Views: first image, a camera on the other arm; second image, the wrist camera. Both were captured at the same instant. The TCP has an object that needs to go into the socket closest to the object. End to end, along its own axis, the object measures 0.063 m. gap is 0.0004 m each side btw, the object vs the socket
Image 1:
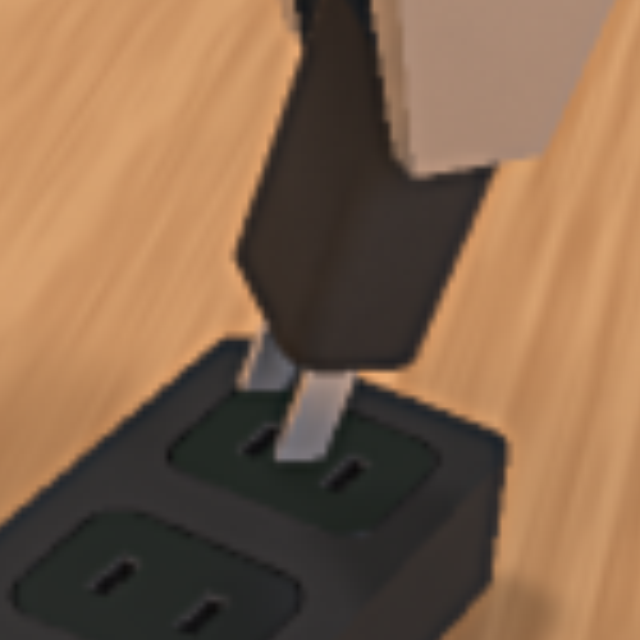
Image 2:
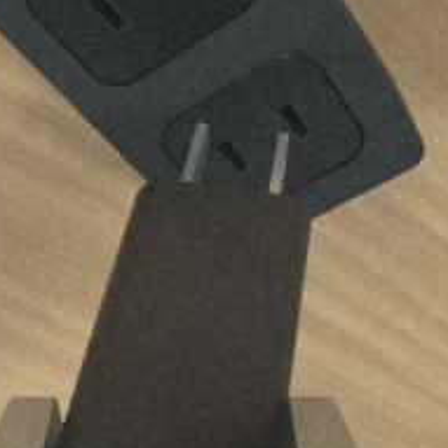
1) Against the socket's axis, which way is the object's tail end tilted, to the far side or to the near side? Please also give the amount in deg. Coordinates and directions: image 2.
7.9° to the far side
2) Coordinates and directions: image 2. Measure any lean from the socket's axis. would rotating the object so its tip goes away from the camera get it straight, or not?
yes
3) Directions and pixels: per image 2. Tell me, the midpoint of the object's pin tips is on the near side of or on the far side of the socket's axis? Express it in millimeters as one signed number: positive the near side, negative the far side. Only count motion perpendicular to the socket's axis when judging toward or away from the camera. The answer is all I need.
+6.4
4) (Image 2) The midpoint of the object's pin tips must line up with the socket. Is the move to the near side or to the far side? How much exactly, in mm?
6.4 mm to the far side
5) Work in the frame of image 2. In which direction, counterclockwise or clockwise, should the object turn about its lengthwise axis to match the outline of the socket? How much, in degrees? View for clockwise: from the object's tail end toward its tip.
36.1° counterclockwise
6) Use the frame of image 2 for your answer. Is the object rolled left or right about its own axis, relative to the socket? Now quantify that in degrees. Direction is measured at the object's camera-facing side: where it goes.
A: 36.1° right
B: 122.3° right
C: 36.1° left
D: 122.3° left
A
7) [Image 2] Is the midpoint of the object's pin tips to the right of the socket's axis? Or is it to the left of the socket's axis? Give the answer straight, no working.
Left
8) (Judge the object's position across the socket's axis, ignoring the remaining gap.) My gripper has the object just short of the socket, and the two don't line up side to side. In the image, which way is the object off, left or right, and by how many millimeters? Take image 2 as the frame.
Left, 3.4 mm
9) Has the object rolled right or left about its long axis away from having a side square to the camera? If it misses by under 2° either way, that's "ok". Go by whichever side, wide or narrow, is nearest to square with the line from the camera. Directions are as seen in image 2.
Left
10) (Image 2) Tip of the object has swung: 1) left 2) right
2
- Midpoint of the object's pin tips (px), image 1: (279, 422)
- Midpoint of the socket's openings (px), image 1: (303, 456)
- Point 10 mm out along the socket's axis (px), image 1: (308, 394)
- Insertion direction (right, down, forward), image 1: [-0.06, 0.77, 0.63]
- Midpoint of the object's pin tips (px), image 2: (242, 141)
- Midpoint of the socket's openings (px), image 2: (263, 140)
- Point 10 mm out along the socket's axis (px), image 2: (268, 171)
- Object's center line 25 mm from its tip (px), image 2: (216, 257)
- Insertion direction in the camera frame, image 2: [0.00, -0.77, 0.63]
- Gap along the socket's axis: 9.9 mm
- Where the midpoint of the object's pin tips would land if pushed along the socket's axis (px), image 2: (239, 111)
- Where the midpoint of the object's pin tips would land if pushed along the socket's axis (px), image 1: (275, 484)
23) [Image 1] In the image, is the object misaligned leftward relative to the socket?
Yes
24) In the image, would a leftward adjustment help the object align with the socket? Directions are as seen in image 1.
No
